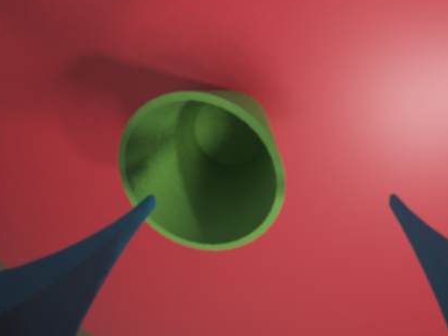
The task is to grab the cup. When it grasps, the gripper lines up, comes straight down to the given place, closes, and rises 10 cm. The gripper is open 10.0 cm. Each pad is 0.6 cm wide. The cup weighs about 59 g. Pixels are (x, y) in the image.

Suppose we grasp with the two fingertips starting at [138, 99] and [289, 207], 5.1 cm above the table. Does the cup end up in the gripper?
Yes.
